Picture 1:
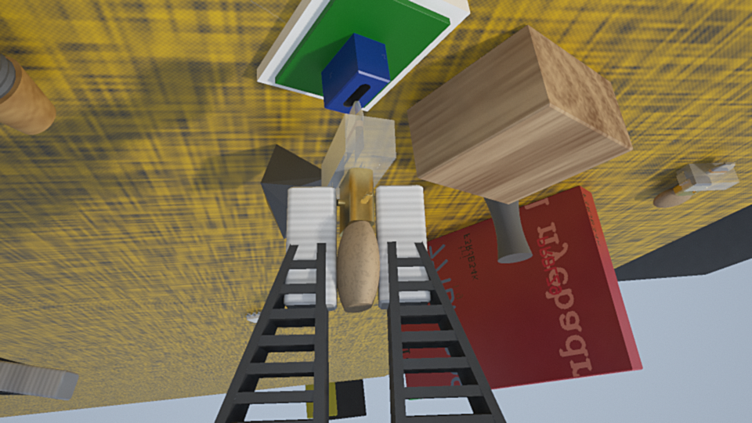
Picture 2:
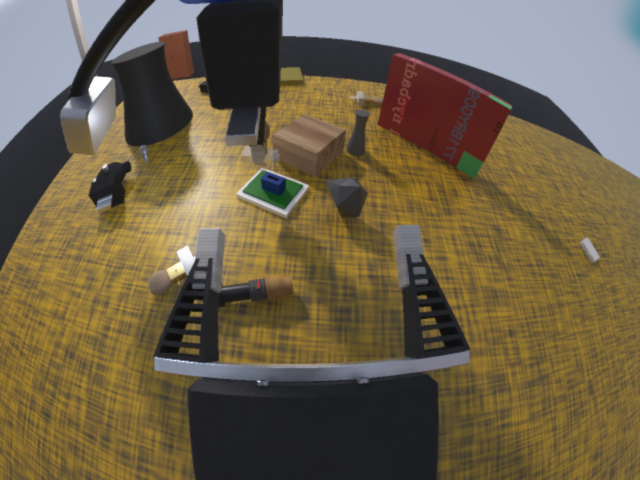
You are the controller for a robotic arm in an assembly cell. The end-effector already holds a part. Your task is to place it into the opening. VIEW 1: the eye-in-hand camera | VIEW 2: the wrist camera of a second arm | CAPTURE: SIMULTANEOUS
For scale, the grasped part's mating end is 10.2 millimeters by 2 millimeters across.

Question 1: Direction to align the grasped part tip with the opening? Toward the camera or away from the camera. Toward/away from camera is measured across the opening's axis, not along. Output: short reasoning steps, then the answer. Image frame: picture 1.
Picture 1: leading end at [354, 107], opening at [356, 95]
Picture 2: leading end at [261, 170], opening at [273, 177]
Let g be the gap along the axis, d the offset away from picture 1's camera, and s the offset to the right in picture 1
s ≈ -0.9 mm
In picture 1 it looks 2.7 mm out along the axis: 0.82 g + 0.57 d = 2.7
In picture 2 it looks -8.8 mm across the axis (right is positive): 1.0 d + 0.02 s = -8.8
Solving: g = 9.4 mm, d = -8.8 mm
Answer: away
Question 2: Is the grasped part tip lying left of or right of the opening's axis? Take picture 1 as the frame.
left
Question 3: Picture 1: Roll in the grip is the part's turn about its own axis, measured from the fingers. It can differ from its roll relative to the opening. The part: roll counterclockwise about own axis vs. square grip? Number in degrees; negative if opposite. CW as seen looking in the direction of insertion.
-15
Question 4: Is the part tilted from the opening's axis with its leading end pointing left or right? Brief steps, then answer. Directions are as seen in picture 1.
Leading end at [354, 107]
30 mm back along its center line: [356, 220]
If it were straight, that would be at [367, 219]
The difference has a component of 10.8 px left
At about 4.4 px/mm, that's 10.8 / 4.4 = 2.5 mm
Its tail end leans asin(2.5 / 30) = 5° that way, so its leading end points right
Answer: right
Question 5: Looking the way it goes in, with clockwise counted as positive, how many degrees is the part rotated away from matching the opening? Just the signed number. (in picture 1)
-17
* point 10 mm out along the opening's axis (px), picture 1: [360, 127]
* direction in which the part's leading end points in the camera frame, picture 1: [-0.03, -0.93, 0.36]
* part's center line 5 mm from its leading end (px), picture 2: [260, 166]
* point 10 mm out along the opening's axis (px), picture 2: [272, 168]
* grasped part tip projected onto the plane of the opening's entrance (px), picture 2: [262, 179]
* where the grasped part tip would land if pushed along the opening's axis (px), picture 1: [350, 76]
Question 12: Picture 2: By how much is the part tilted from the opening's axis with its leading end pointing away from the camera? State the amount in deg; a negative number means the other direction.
5
